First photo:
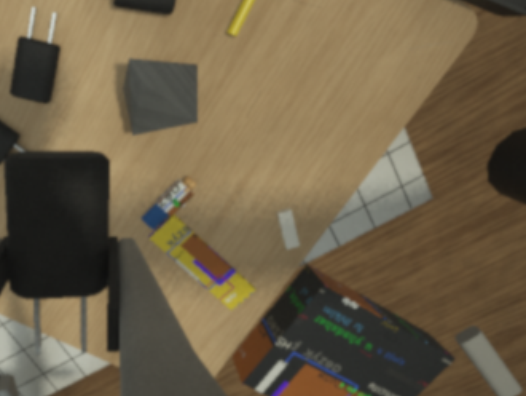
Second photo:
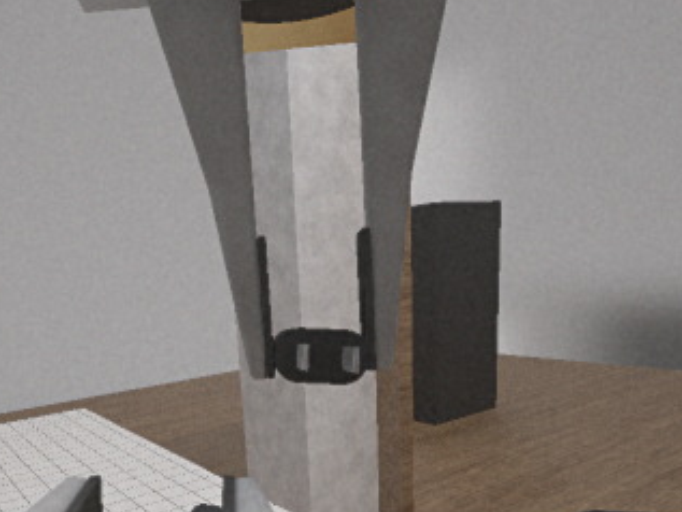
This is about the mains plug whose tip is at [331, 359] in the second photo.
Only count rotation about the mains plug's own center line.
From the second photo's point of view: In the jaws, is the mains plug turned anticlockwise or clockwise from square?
clockwise

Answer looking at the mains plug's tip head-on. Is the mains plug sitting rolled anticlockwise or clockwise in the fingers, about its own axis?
clockwise

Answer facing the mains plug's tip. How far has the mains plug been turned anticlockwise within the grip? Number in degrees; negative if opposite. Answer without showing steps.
-7

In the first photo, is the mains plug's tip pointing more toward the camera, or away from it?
away
